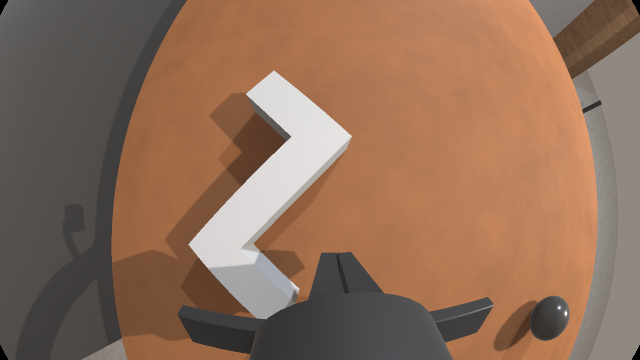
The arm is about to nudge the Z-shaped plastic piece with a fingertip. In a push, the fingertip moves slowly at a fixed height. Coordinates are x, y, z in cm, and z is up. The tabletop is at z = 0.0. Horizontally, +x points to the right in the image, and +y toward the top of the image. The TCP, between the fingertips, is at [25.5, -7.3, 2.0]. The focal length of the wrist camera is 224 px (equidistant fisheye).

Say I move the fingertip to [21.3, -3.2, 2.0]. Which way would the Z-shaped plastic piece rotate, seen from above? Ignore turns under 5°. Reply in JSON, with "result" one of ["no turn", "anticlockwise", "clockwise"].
{"result": "no turn"}

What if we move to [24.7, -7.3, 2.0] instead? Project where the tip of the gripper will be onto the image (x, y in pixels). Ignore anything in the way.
[321, 261]

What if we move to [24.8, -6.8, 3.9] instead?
[325, 257]

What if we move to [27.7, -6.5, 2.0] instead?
[376, 244]
